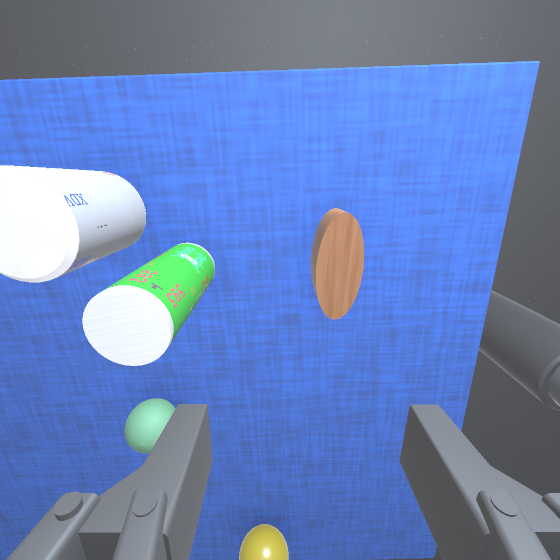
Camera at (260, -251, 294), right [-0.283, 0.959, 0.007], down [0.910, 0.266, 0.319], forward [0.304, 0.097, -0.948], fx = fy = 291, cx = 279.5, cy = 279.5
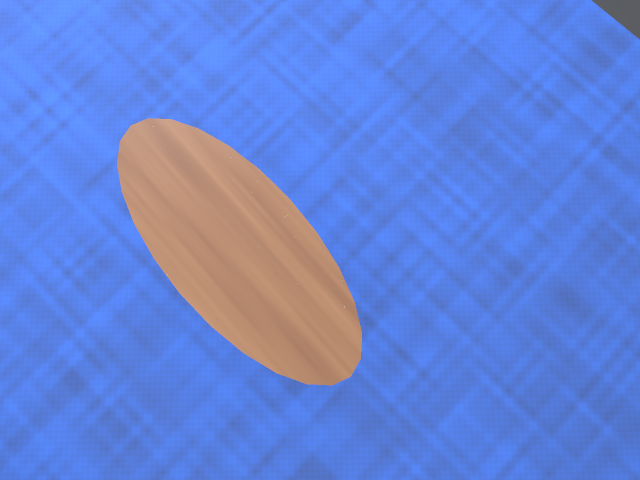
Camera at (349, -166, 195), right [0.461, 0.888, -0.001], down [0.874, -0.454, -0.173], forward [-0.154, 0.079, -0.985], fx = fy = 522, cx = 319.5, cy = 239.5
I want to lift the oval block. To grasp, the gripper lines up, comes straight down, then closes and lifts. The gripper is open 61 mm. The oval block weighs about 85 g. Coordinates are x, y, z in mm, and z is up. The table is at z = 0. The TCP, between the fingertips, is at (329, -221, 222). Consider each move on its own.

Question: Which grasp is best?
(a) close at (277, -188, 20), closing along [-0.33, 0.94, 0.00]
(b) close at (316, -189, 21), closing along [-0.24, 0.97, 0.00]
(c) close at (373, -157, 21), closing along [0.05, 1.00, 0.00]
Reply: (a)

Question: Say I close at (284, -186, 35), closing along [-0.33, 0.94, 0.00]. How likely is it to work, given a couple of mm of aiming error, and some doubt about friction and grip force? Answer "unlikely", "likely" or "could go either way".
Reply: likely

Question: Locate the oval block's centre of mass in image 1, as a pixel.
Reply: (335, 262)

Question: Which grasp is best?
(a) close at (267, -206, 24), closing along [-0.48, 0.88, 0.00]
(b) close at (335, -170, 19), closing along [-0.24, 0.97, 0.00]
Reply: (b)

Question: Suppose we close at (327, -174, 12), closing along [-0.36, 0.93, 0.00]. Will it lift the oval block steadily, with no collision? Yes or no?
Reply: Yes

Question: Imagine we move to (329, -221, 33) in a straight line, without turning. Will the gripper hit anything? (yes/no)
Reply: yes
